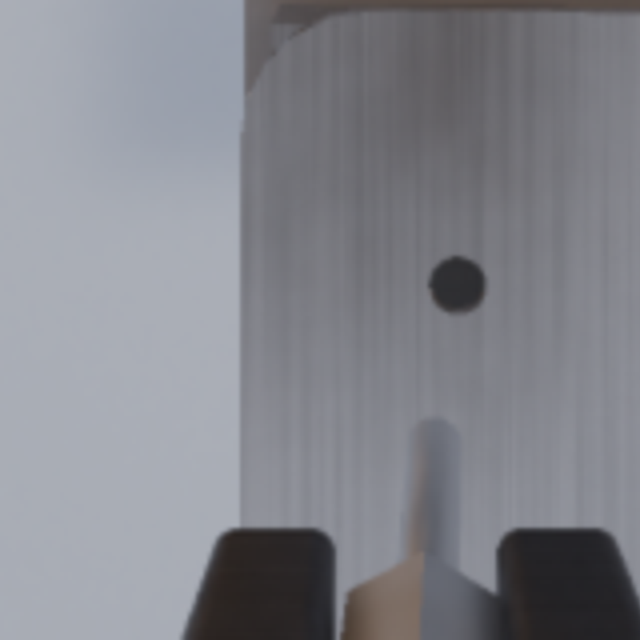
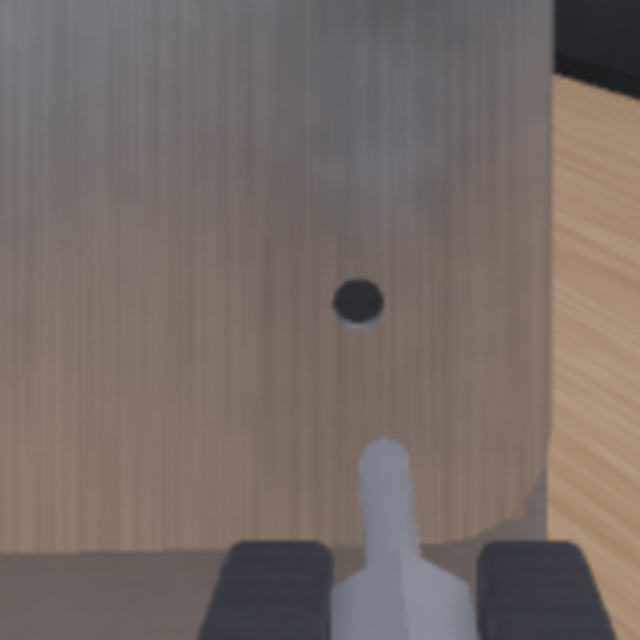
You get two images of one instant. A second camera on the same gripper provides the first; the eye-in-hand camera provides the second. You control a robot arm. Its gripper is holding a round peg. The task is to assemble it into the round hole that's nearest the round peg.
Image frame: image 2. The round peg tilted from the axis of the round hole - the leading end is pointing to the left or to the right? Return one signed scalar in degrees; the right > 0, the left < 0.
-2
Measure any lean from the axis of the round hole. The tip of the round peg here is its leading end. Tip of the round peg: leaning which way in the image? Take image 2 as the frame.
Left
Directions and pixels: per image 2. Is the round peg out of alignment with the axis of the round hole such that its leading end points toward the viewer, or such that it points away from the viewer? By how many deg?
away, 1 deg
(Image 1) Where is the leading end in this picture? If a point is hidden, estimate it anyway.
[435, 439]
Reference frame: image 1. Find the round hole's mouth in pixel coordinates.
[457, 285]
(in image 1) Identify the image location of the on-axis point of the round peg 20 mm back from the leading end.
[426, 600]
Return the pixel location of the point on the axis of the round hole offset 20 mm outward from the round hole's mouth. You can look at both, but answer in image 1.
[460, 378]
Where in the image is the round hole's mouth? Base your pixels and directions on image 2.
[358, 303]
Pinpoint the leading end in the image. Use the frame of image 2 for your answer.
[383, 459]
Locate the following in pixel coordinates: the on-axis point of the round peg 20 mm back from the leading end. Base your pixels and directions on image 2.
[396, 594]
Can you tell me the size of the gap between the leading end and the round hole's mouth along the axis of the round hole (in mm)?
32 mm
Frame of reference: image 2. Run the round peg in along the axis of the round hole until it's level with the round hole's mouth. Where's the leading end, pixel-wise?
[377, 312]
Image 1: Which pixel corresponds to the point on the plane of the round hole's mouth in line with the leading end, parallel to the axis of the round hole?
[435, 275]
